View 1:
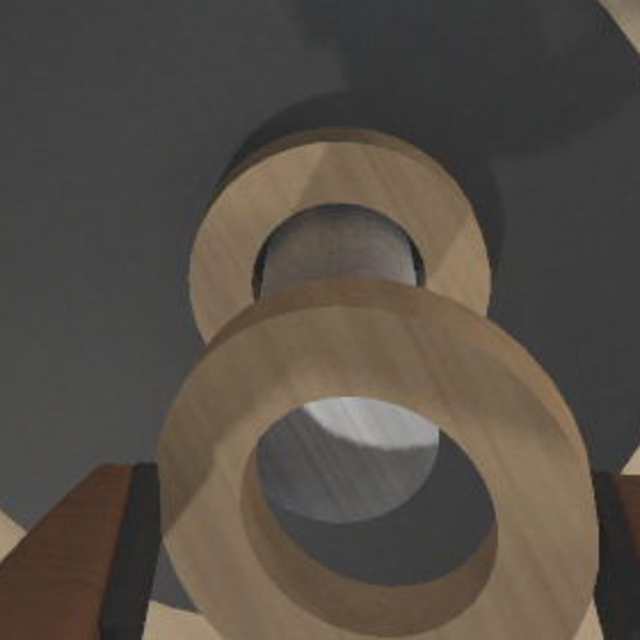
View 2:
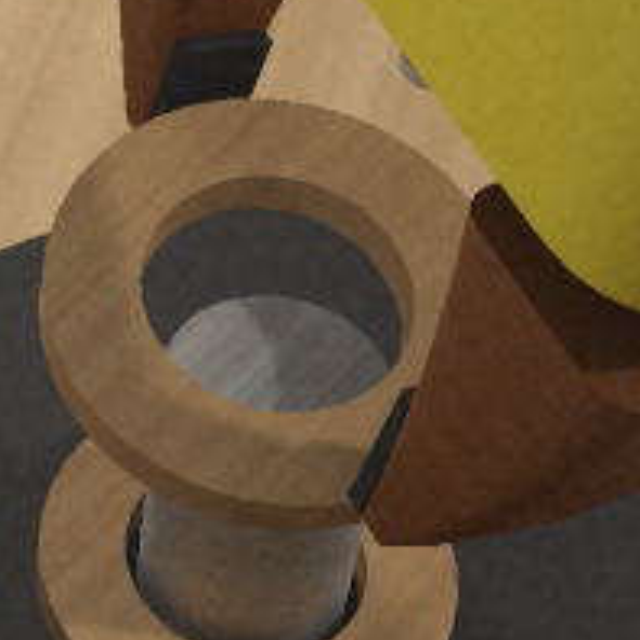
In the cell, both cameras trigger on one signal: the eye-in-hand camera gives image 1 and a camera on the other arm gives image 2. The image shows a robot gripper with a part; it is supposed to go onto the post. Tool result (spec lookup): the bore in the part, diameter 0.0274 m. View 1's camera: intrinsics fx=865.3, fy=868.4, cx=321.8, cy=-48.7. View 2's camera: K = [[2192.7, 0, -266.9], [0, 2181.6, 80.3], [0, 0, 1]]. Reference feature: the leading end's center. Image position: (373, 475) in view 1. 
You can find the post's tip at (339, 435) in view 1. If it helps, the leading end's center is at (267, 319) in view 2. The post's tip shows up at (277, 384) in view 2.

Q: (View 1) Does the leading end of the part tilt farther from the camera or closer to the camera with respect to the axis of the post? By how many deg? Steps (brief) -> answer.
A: If it were straight, the part would be seen about 41° from end-on
It's seen about 39° from end-on
Its back end leans 41 - 39 = 2° closer to the camera, so its leading end points farther from the camera
=> farther, 2°
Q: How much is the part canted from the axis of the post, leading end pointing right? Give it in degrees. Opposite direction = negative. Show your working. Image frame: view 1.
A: Leading end at (373, 475)
10 mm back along its center line: (360, 545)
If it were straight, that would be at (377, 551)
The difference has a component of 17.6 px left
At about 9.91 px/mm, that's 17.6 / 9.91 = 1.8 mm
Its back end leans asin(1.8 / 10) = 10° that way, so its leading end points right
=> 10
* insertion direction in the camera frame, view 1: [0.02, -0.17, 0.99]
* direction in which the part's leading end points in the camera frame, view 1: [0.20, -0.13, 0.97]
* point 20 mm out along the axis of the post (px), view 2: (300, 261)
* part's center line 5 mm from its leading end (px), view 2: (274, 296)
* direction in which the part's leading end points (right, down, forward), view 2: [0.05, 0.56, 0.82]
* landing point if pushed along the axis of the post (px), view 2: (260, 356)
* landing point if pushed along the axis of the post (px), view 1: (371, 435)
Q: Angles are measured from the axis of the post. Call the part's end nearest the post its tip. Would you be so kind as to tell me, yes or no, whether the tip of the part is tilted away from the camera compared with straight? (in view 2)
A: Yes
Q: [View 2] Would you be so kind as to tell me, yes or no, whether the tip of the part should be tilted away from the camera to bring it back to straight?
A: No
